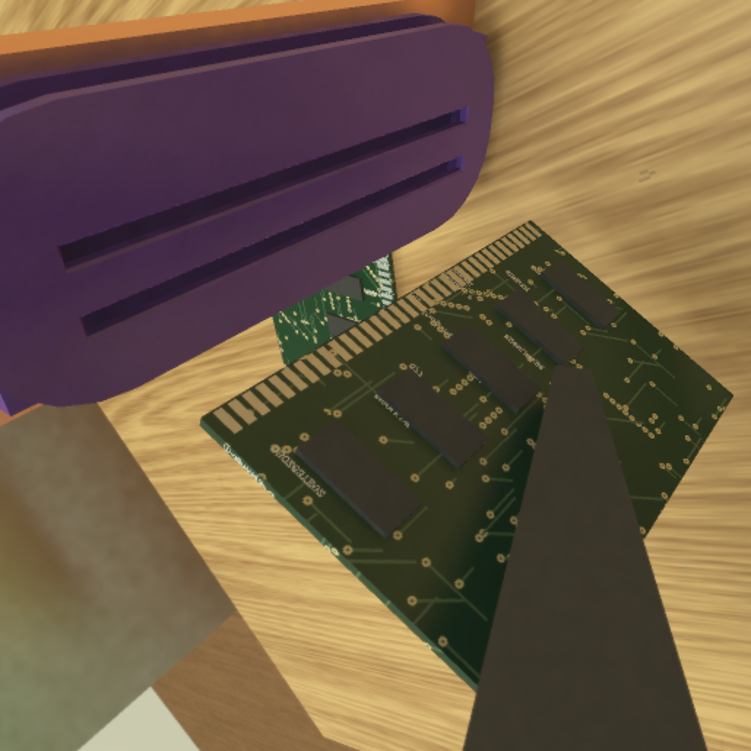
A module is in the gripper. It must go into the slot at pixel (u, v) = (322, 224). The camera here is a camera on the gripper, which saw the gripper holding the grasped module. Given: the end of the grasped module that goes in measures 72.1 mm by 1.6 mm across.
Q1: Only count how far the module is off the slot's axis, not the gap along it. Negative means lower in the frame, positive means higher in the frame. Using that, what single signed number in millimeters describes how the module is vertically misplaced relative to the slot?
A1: -4.4 mm
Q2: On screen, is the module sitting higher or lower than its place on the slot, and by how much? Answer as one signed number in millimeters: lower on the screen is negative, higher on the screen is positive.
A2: -4.4 mm
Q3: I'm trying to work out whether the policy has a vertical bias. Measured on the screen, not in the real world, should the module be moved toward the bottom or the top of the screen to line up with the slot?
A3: Top
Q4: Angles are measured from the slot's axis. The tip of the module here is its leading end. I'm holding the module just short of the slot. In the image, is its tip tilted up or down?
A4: Up
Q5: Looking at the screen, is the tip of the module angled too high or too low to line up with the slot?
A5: Too high
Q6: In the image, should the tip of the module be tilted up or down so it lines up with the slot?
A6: down
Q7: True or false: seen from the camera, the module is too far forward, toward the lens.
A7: False
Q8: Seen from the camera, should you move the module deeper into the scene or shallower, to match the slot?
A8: Shallower
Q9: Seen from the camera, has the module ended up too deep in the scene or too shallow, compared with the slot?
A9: Too deep
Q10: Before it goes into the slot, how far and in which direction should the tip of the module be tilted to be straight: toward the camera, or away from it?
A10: 12.2° away from the camera
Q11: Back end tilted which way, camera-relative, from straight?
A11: Away from the camera.
